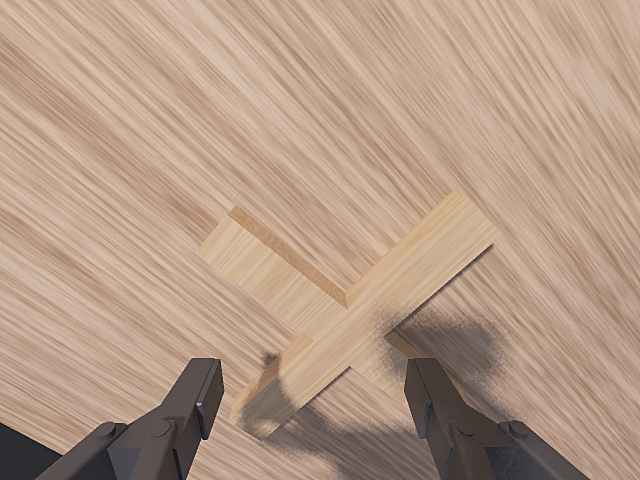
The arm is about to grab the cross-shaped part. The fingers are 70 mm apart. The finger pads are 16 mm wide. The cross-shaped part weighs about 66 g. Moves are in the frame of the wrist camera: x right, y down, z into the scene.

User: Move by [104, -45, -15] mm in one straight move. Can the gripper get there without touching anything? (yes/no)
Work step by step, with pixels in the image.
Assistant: Path of the gripper's tip: [314, 374] to [623, 261]
Height above the table: 45 mm to 45 mm
Nothing is in the way.
Answer: yes

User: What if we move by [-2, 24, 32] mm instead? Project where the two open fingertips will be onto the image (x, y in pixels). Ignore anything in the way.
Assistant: [240, 394] and [384, 394]

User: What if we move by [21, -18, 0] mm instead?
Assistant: [276, 328] and [459, 328]

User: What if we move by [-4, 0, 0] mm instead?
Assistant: [211, 374] and [394, 374]

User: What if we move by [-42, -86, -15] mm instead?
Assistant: [83, 136] and [294, 138]

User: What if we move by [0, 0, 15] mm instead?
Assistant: [234, 359] and [395, 359]

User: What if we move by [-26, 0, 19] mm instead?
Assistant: [178, 355] and [336, 355]
